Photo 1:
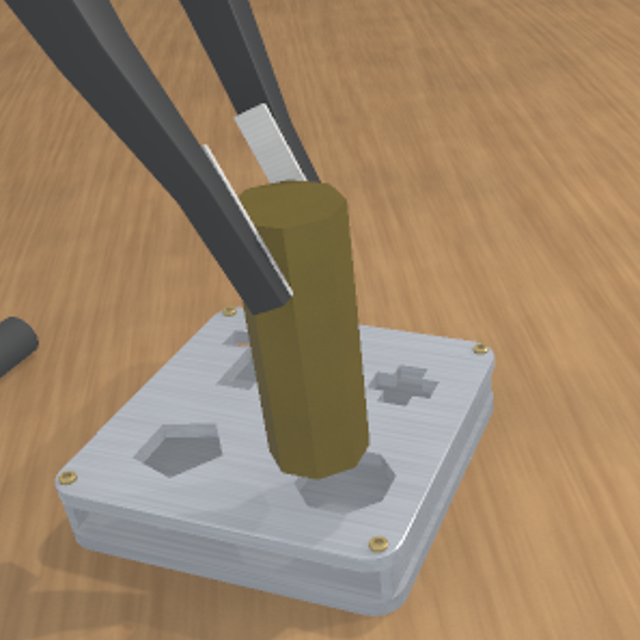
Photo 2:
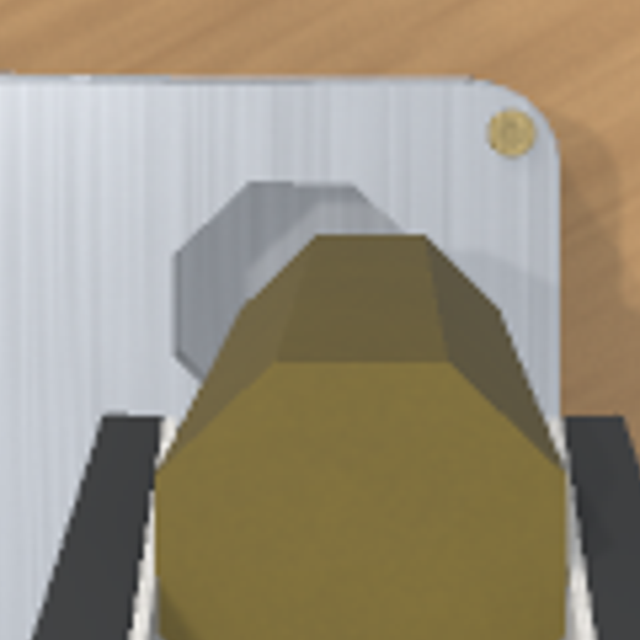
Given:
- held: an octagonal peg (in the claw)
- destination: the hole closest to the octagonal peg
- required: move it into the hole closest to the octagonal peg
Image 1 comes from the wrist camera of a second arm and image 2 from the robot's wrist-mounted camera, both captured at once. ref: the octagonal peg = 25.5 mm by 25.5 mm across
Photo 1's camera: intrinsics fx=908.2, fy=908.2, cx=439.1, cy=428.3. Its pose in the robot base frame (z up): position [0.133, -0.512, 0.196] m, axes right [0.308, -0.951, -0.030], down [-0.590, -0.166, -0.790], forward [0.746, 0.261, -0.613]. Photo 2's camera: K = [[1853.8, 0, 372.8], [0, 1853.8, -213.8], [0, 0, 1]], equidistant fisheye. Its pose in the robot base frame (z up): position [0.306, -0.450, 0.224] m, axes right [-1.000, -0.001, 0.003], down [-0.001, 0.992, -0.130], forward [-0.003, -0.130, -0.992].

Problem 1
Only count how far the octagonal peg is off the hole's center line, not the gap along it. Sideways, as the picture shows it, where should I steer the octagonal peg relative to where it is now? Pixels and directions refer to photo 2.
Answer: Further left
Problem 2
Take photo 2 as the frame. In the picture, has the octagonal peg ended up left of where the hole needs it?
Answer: No
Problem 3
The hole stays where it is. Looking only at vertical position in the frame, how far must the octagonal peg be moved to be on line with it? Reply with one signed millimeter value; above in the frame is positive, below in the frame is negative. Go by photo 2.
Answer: +3 mm
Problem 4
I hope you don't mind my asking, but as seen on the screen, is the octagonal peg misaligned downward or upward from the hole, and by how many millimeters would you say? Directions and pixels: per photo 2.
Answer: Downward, 3 mm
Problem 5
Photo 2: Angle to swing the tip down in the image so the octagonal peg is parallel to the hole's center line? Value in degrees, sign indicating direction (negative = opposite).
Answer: 0
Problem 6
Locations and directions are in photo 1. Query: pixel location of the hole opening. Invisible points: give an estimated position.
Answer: (345, 479)
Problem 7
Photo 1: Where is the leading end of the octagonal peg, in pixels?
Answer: (319, 447)
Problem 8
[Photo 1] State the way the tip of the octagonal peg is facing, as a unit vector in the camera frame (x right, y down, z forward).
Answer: [0.03, 0.80, 0.61]
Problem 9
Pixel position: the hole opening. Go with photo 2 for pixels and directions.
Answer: (300, 307)
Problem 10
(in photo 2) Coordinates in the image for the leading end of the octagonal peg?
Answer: (370, 360)
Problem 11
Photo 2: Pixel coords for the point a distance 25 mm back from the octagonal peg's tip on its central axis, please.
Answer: (367, 411)
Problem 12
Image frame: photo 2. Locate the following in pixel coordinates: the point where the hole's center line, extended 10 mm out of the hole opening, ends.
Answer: (297, 322)
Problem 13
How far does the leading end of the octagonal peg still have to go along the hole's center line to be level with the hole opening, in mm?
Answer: 17 mm
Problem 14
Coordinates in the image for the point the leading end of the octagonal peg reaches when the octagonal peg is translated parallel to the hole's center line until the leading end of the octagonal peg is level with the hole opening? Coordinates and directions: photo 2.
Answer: (369, 332)
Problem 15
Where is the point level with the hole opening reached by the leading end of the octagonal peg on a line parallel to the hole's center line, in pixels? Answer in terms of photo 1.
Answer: (326, 494)
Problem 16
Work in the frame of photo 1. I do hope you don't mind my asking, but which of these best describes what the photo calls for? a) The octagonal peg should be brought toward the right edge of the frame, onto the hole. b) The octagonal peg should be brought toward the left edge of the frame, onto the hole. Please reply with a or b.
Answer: a
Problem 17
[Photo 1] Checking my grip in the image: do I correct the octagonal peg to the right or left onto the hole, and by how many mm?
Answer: Right, 6 mm
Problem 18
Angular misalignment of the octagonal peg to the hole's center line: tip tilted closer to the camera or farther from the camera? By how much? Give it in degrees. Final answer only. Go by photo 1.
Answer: 0°
